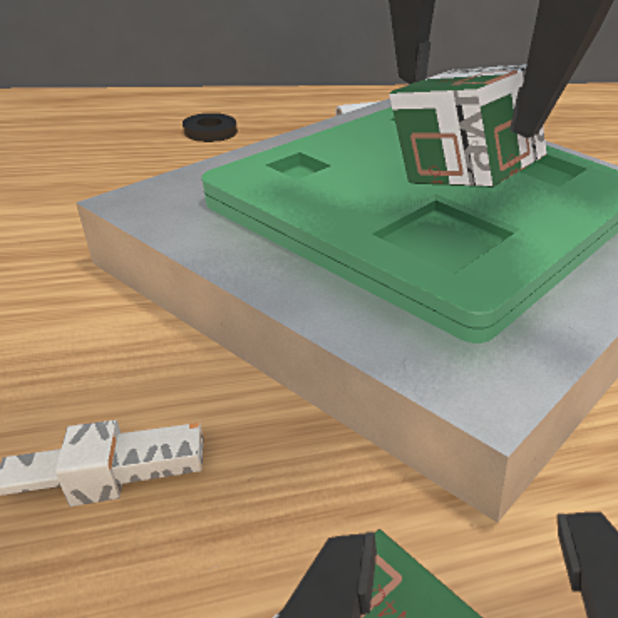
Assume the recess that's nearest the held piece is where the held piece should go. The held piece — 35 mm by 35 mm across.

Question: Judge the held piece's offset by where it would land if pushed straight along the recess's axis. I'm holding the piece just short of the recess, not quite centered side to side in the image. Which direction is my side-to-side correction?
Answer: Leftward.
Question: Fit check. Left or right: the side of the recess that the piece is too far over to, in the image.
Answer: Right
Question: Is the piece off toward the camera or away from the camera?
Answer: toward the camera
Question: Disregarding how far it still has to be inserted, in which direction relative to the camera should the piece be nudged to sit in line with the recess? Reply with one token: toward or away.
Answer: away
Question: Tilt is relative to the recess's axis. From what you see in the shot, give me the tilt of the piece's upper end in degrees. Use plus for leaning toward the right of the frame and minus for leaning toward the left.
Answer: -14°
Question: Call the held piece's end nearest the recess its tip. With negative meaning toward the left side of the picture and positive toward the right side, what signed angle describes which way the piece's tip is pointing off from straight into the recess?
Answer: +14°
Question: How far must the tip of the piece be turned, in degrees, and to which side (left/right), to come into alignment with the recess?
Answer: 14 degrees, left
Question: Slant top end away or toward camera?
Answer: toward
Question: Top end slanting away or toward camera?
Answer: away
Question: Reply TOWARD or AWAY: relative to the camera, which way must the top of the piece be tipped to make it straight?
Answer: TOWARD
